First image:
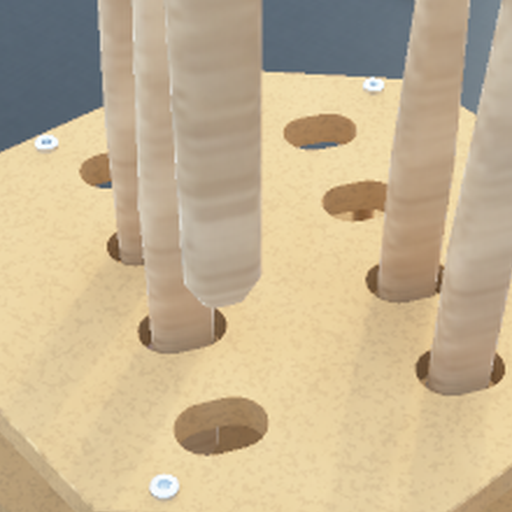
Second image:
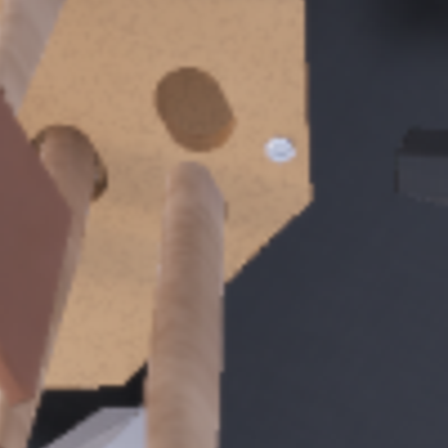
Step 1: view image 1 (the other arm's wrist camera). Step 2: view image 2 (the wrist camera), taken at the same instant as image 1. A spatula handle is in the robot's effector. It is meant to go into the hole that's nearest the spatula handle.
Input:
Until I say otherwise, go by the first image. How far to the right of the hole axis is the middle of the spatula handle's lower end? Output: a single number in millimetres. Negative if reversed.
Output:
1.0
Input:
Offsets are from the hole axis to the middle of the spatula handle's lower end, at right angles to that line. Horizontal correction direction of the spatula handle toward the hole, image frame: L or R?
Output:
L
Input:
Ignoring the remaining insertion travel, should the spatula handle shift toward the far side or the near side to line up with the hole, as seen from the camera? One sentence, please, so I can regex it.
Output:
It should shift toward the far side.
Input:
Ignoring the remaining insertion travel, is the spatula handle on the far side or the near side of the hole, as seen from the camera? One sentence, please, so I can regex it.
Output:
It is on the near side.
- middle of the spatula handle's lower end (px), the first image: [223, 296]
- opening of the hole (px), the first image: [221, 425]
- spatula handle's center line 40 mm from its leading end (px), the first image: [214, 41]
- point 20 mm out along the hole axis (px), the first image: [217, 337]
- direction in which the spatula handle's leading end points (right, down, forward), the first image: [-0.02, 0.64, 0.77]
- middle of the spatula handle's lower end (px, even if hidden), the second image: [196, 182]
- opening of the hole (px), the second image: [194, 110]
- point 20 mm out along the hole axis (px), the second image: [190, 162]
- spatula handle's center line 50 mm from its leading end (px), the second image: [185, 356]
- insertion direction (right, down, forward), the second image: [0.00, -0.52, 0.85]
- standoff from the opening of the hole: 29.5 mm
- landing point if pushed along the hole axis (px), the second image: [202, 103]
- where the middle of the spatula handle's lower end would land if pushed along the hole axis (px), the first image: [227, 432]
